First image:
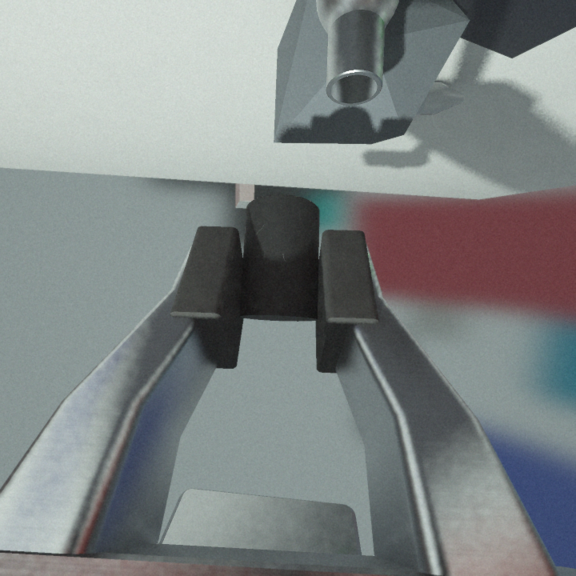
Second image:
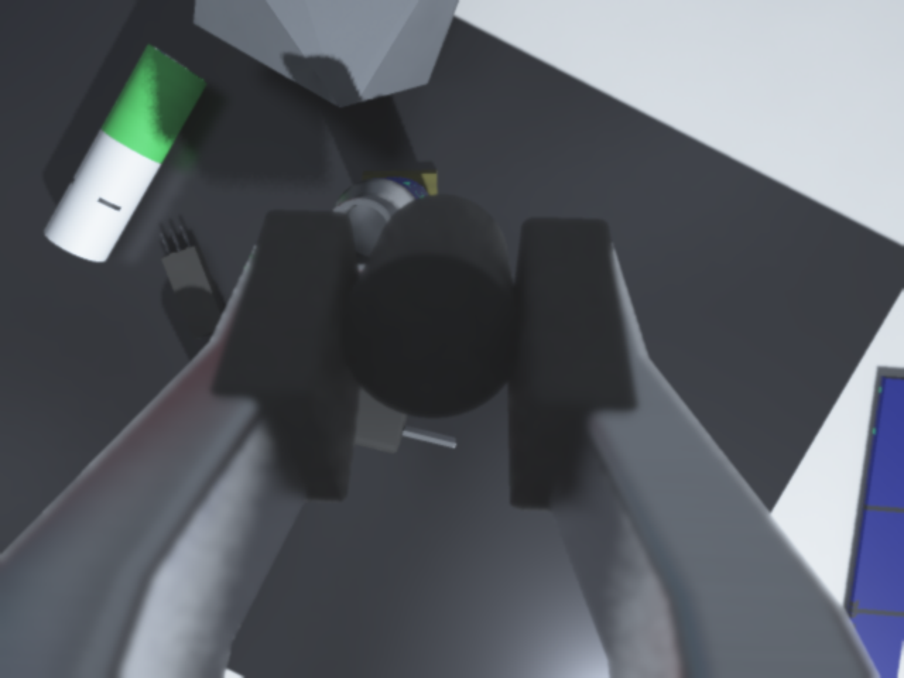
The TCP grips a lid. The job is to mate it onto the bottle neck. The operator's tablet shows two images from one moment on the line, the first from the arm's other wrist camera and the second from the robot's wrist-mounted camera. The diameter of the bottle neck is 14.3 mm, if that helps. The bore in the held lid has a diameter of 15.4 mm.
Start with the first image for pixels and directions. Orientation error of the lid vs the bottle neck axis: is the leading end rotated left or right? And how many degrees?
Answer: 1° left

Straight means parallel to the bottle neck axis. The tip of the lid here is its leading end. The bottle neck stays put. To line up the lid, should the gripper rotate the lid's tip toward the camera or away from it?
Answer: Rotate the tip 10° toward the camera.

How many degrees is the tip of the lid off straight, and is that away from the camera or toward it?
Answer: 10°, away from the camera
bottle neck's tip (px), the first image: x=353, y=90
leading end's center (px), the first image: x=283, y=210
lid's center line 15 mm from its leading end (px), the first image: x=280, y=266
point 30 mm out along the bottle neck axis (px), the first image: x=348, y=205
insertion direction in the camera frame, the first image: [0.04, -1.00, -0.01]
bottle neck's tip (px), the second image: x=360, y=235
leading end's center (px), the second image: x=442, y=259
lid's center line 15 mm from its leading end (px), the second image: x=436, y=295
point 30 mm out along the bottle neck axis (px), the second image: x=328, y=253
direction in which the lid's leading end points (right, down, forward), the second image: [0.04, -0.42, 0.91]
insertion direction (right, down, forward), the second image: [0.03, -0.25, 0.97]
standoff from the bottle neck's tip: 31.9 mm
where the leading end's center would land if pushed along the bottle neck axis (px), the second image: x=448, y=238
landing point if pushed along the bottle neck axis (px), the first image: x=287, y=88
